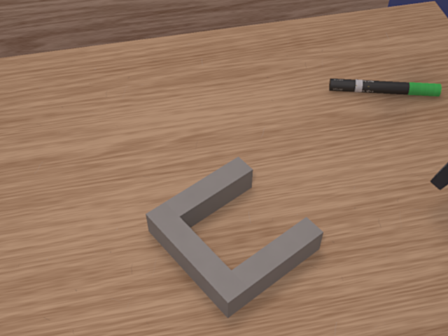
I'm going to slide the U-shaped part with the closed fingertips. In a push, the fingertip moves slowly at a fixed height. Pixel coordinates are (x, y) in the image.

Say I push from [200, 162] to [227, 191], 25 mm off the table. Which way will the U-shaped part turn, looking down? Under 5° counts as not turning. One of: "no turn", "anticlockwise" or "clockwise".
clockwise
